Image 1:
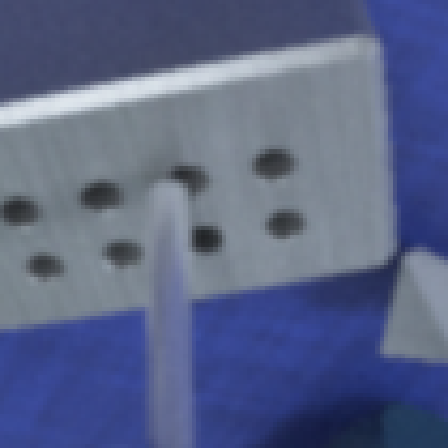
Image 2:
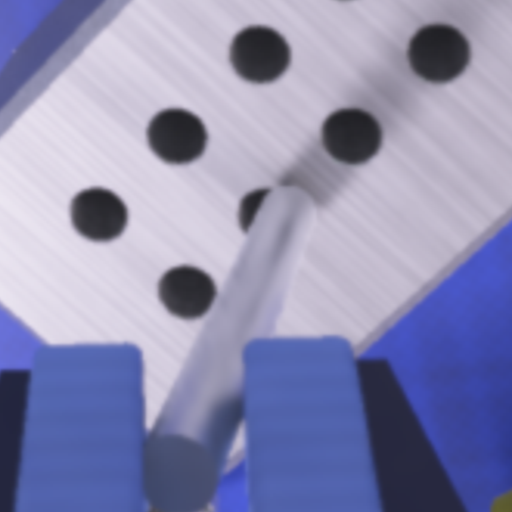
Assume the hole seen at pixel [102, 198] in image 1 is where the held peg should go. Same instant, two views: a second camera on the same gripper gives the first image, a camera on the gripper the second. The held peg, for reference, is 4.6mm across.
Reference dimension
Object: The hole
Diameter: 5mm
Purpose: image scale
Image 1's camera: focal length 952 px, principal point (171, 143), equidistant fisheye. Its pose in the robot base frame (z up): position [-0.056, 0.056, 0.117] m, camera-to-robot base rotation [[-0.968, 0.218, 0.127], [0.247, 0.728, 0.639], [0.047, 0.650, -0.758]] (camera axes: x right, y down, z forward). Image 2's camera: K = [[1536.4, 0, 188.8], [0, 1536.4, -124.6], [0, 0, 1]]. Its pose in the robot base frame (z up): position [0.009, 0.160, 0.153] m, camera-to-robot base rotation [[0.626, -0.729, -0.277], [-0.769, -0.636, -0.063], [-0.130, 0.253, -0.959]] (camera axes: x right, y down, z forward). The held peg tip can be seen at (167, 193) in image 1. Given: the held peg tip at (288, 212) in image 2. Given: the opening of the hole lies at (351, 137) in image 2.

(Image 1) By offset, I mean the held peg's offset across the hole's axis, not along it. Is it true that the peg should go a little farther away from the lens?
Yes

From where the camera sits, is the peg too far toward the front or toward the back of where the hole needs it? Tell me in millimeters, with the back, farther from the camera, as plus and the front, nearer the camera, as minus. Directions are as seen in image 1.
-2 mm

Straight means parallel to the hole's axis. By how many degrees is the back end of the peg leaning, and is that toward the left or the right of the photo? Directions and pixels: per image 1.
2°, toward the left.

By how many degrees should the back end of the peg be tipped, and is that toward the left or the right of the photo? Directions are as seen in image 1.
2°, toward the right.

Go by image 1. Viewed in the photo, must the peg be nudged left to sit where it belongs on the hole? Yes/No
Yes

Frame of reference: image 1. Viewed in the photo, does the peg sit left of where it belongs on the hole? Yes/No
No

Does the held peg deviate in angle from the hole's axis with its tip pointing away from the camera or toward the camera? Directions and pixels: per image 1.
toward

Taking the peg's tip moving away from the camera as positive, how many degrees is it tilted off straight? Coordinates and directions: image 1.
-9°
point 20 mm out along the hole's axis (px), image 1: (101, 334)
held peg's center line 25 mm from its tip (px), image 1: (169, 394)
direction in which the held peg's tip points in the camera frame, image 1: [-0.01, -0.77, 0.64]
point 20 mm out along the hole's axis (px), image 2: (342, 258)
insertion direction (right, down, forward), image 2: [0.13, -0.25, 0.96]
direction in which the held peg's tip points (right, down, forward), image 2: [0.20, -0.10, 0.98]
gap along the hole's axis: 2 mm
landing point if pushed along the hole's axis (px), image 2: (290, 203)
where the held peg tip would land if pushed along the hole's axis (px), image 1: (167, 183)

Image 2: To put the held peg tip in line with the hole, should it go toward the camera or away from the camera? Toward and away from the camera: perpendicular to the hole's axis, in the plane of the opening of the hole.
toward

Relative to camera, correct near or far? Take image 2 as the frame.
Near
